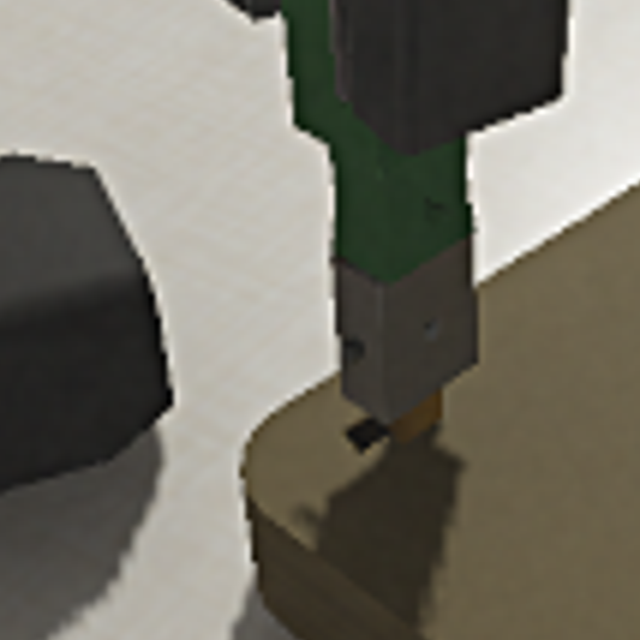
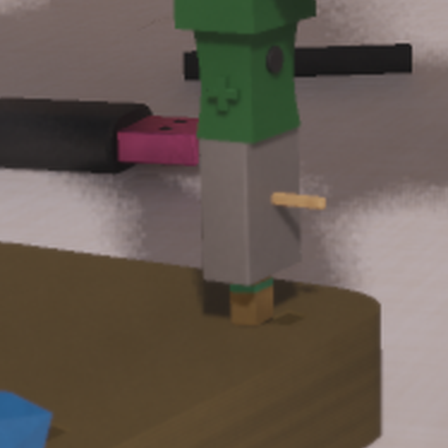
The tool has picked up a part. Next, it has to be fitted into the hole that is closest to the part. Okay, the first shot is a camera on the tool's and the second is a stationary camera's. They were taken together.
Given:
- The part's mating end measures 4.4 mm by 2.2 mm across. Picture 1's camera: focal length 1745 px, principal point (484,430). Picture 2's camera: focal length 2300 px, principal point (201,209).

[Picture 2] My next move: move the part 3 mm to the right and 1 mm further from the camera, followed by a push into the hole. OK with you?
Yes. It's already straight, so go ahead.
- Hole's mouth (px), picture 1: (371,428)
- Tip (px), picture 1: (412,425)
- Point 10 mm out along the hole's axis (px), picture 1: (364,325)
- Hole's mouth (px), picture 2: (286,318)
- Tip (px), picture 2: (254,320)
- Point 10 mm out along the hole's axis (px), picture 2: (283,210)
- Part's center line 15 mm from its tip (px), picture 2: (249,157)
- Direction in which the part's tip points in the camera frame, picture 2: [0.03, 0.97, 0.23]
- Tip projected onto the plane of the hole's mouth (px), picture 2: (254,321)
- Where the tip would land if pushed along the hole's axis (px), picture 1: (412,426)
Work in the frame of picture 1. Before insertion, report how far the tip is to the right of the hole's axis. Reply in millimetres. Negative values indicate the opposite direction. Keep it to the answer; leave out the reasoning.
3
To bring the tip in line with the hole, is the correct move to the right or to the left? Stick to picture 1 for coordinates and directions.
Left
